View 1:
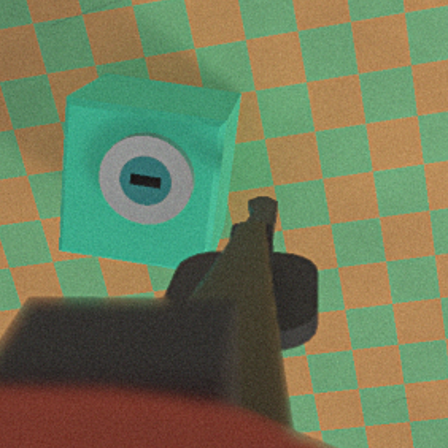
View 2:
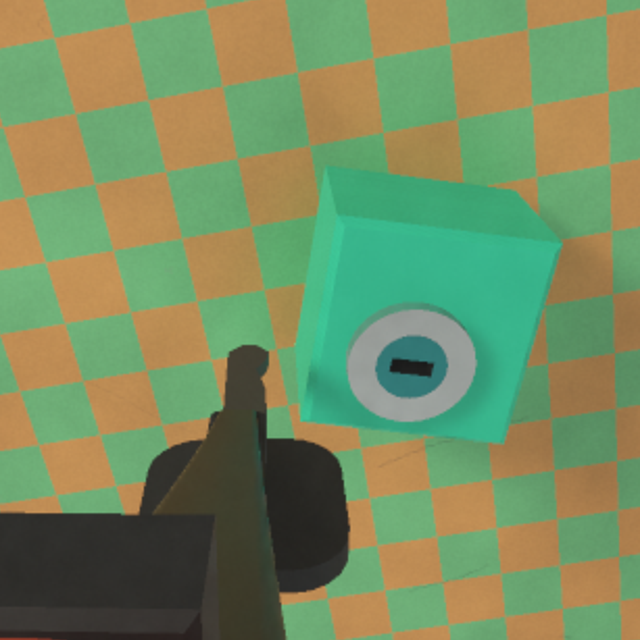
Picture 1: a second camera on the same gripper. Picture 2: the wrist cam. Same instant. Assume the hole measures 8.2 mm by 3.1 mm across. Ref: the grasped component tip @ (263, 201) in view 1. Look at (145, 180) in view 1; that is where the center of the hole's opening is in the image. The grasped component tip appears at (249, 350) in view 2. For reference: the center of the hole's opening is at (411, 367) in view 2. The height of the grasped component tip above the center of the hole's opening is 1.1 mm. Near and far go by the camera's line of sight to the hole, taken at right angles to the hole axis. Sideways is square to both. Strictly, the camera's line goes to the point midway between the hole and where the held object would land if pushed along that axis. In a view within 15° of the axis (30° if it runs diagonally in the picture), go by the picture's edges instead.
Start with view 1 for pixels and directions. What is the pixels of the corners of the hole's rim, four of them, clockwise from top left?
(130, 172), (161, 177), (160, 188), (129, 184)
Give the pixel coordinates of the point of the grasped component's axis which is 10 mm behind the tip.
(259, 217)
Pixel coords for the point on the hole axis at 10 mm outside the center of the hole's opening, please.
(134, 195)
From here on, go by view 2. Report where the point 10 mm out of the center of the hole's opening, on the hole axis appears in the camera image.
(420, 395)
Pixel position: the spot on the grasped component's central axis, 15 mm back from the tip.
(248, 393)
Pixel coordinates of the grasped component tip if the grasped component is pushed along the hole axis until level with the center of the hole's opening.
(249, 348)
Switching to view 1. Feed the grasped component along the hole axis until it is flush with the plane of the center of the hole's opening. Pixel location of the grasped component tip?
(263, 199)
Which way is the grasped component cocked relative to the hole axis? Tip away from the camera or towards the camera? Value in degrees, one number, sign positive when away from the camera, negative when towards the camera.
0
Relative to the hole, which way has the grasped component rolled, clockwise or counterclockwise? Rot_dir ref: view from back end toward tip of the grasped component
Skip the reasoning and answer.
counterclockwise
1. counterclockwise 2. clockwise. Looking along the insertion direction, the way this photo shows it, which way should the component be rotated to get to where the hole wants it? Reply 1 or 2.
2
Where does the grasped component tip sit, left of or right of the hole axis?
right
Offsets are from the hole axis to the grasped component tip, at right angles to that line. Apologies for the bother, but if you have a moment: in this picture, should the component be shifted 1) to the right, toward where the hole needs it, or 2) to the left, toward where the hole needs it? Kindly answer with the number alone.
2
